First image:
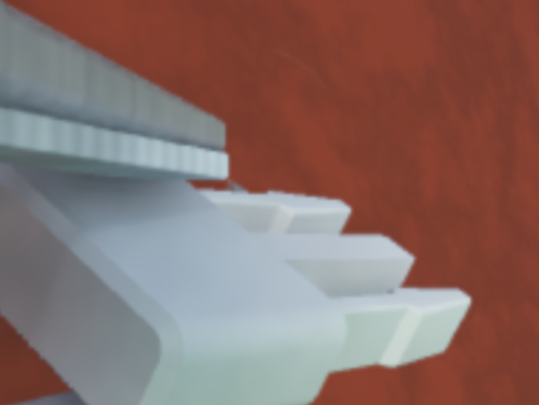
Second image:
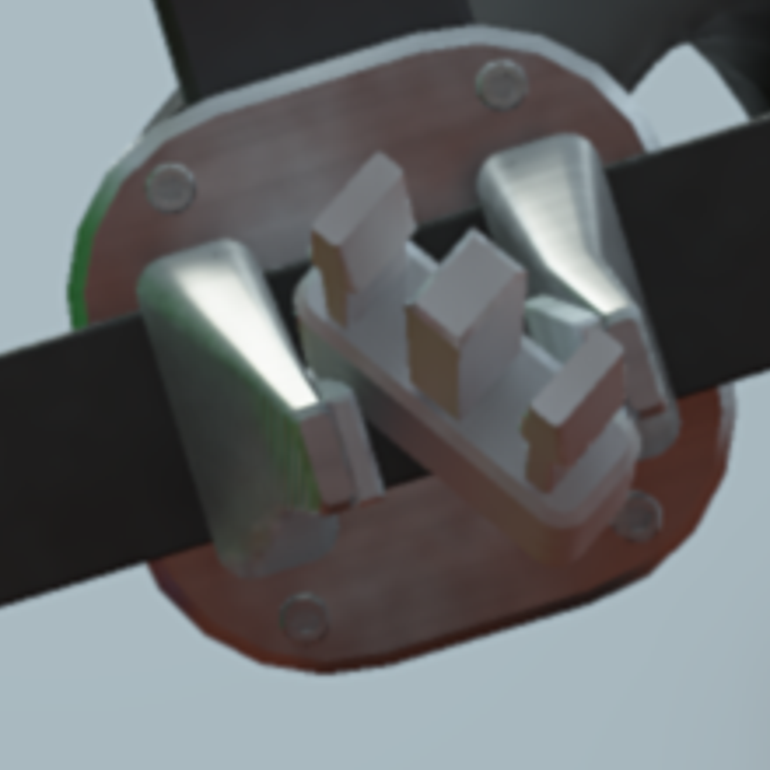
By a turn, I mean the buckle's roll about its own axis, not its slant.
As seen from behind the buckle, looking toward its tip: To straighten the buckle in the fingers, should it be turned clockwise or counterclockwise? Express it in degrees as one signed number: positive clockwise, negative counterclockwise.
-32
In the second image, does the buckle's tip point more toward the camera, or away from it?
Toward
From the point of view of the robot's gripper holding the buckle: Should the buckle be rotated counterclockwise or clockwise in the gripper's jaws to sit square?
Counterclockwise
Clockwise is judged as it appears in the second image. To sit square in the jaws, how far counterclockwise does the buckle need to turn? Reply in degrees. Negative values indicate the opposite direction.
-32
